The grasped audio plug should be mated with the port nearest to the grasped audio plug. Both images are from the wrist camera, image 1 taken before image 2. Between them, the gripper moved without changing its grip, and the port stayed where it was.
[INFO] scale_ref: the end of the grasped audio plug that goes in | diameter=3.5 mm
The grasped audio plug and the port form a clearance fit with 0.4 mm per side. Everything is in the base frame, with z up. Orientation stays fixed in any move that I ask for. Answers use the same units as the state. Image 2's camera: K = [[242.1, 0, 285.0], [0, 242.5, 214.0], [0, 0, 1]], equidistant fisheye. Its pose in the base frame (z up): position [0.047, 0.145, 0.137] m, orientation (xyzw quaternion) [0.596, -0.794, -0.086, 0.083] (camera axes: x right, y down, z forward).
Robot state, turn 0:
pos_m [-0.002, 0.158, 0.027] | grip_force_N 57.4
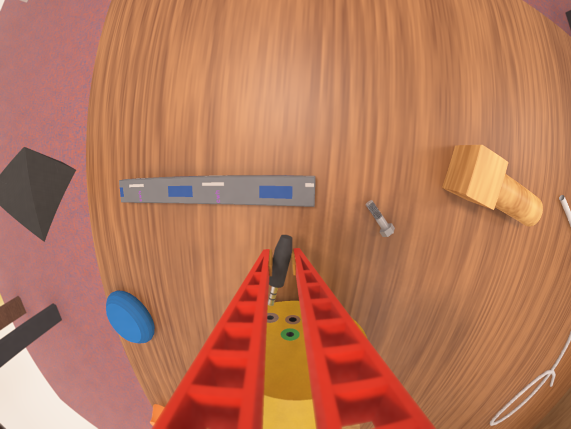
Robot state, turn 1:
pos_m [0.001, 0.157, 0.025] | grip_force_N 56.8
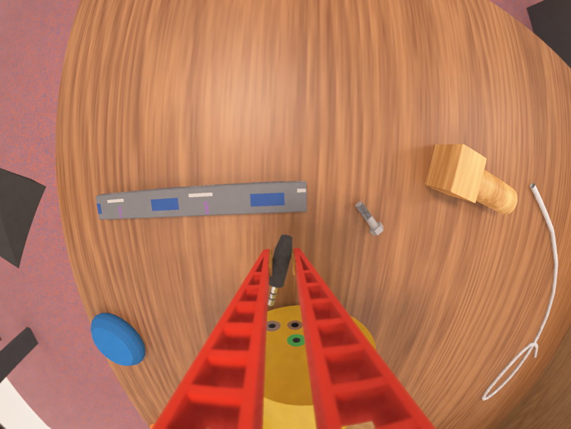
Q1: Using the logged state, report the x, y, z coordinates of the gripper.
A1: [0.001, 0.157, 0.025]
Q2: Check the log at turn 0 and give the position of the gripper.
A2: [-0.002, 0.158, 0.027]
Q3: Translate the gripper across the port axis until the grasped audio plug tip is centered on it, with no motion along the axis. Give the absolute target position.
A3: [0.001, 0.157, 0.025]
